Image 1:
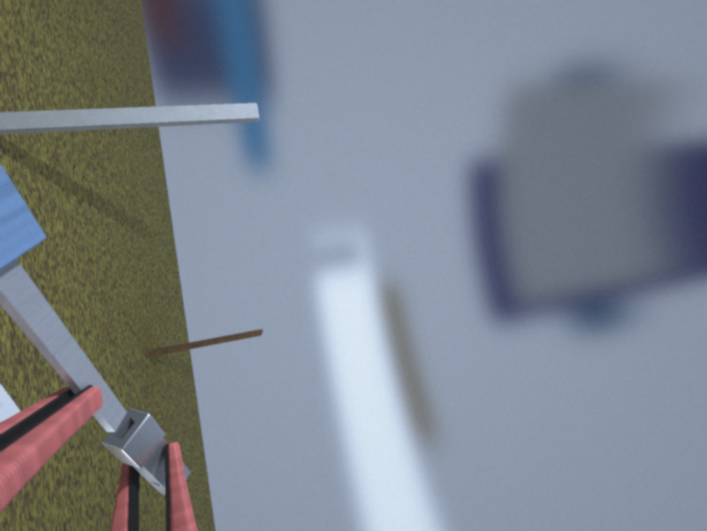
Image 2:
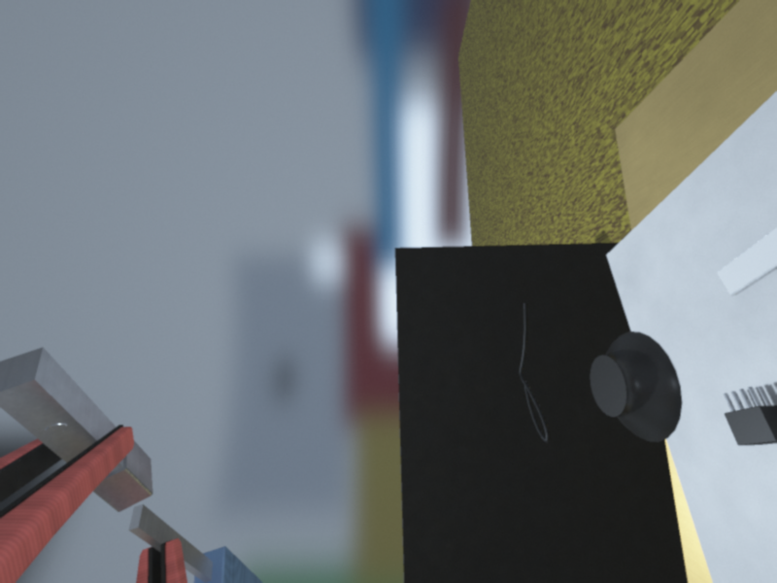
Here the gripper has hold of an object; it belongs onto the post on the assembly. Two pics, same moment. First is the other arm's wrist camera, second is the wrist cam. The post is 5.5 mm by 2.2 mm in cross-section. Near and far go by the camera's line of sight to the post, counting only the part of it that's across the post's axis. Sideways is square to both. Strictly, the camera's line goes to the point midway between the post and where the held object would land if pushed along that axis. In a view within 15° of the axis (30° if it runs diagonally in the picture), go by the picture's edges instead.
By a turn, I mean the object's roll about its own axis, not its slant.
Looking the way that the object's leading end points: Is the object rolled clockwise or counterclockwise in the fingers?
counterclockwise

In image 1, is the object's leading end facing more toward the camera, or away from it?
toward

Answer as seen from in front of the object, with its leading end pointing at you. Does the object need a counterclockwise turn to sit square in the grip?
yes
